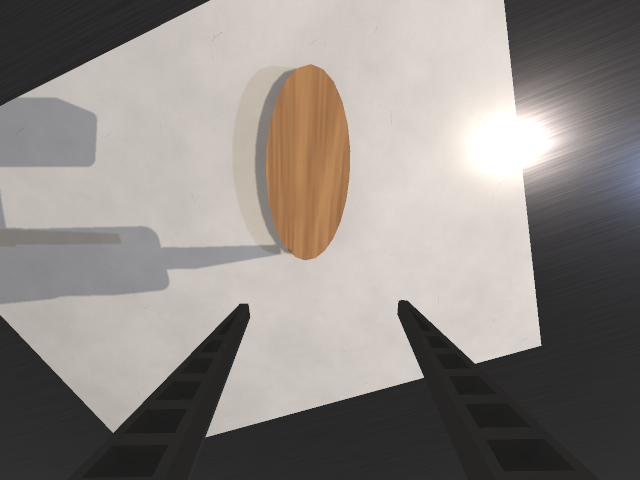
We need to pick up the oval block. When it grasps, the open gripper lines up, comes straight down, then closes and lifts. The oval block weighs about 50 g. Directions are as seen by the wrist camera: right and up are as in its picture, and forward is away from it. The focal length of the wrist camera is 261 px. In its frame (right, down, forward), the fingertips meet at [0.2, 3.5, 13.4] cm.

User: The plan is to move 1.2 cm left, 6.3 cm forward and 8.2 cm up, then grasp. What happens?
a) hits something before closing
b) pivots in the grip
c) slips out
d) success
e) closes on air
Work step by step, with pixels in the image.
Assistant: Open fingertips: [256, 179] and [357, 177]
Their height above the table: 0.6 cm
Way in: clear.
The fingers overlap it by 0.7 cm from their tips.
Width at the pads: 6.0 cm
Once gripped, the pads press on it head-on.
Weight: about 50 g
Center of mass: [308, 173], 0.4 cm horizontally from the middle of where it's gripped
The pads can hold that.
Answer: d
